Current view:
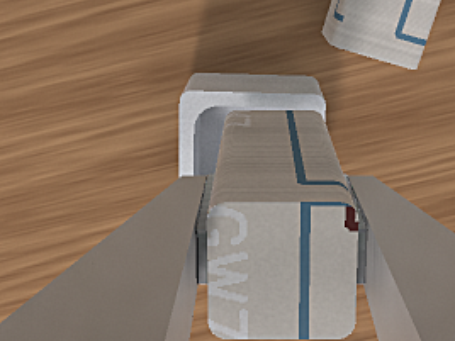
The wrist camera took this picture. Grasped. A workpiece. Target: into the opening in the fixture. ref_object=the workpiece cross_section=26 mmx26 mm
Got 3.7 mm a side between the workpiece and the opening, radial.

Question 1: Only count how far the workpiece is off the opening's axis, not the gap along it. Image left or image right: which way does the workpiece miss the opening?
Image right
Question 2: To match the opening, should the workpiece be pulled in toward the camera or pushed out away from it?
Pushed out
